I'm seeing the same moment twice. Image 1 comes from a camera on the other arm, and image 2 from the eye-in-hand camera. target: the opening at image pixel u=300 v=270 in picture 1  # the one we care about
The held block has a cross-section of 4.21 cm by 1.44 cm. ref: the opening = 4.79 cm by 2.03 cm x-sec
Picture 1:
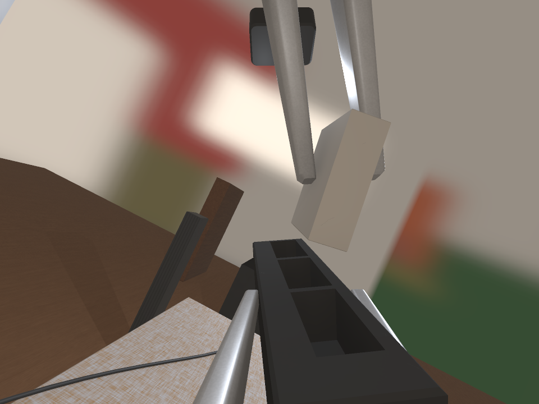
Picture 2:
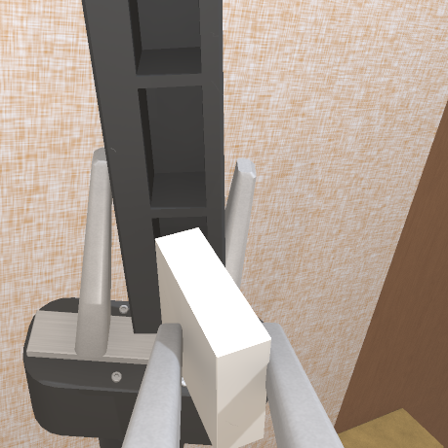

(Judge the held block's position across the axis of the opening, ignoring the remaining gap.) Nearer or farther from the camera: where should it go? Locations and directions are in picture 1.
farther
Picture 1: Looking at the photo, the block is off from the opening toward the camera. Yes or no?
Yes
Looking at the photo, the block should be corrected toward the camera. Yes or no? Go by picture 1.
No
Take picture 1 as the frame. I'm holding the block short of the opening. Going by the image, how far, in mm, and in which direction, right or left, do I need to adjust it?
7 mm, left
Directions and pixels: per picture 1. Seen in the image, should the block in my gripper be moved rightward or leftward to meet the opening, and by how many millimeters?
Leftward, 7 mm
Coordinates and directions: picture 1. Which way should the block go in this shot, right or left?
It should go left.
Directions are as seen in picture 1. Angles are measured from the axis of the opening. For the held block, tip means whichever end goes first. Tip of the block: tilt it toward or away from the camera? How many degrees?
Away, 5°
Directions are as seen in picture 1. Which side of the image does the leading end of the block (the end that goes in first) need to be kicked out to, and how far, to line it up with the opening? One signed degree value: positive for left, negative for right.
-21°
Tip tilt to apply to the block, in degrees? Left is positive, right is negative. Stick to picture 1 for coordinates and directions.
-21°
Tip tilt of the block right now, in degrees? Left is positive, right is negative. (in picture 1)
+21°
